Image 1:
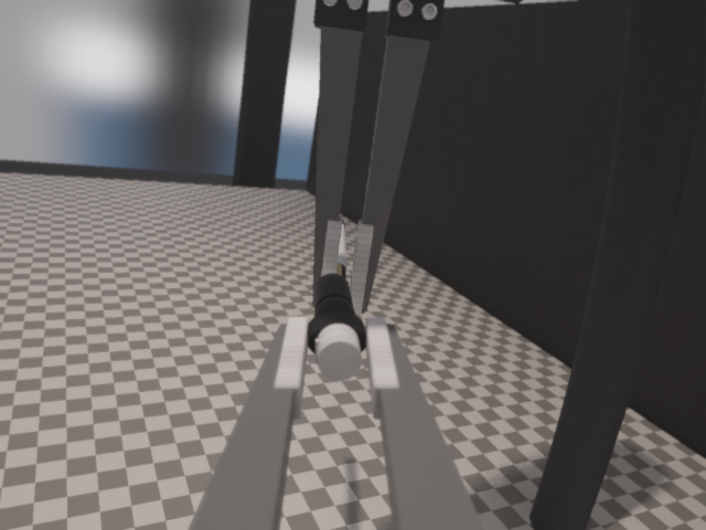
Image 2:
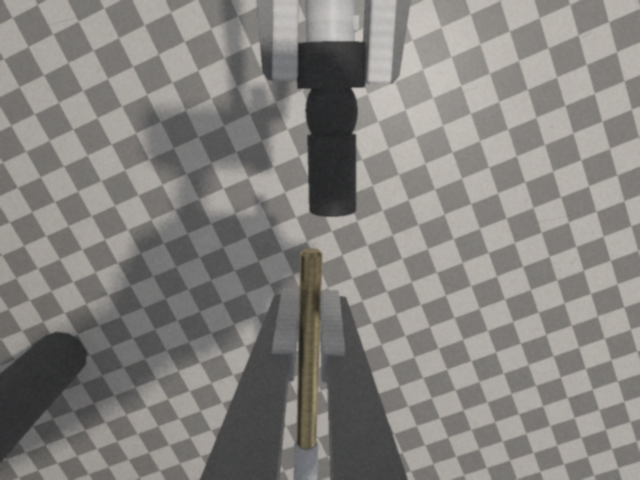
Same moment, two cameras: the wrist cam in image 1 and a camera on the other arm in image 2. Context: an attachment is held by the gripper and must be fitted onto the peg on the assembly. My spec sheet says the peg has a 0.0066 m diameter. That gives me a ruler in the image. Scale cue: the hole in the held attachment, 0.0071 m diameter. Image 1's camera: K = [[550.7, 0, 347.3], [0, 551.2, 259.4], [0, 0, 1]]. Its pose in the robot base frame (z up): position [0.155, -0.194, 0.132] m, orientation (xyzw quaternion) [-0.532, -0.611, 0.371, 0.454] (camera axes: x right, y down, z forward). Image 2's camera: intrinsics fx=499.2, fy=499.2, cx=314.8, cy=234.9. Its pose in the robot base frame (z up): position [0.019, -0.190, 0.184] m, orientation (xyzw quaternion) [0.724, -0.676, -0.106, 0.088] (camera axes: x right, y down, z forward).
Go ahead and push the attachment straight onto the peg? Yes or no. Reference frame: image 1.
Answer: No. Swing the attachment's back end 3 degrees left, pivoting on its leading end. Move the attachment 2.5 mm right and 21.7 mm away from the camera. Then guide it straight on.
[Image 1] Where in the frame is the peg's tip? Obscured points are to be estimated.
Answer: (338,329)
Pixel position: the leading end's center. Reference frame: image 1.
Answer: (331,289)
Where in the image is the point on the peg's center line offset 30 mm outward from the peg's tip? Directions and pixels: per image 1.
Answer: (339,370)
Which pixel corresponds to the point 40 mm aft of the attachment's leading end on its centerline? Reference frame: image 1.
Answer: (338,347)
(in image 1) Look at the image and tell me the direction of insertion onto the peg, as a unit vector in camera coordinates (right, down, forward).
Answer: [-0.02, -0.31, 0.95]
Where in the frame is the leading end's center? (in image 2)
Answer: (332,211)
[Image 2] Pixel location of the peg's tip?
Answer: (311,250)
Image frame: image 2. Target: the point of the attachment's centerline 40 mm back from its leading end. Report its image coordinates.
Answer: (330,31)
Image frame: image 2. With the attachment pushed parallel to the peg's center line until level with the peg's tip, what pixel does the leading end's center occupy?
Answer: (330,278)
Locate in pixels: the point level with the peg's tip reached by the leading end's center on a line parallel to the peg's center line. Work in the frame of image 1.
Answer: (332,272)
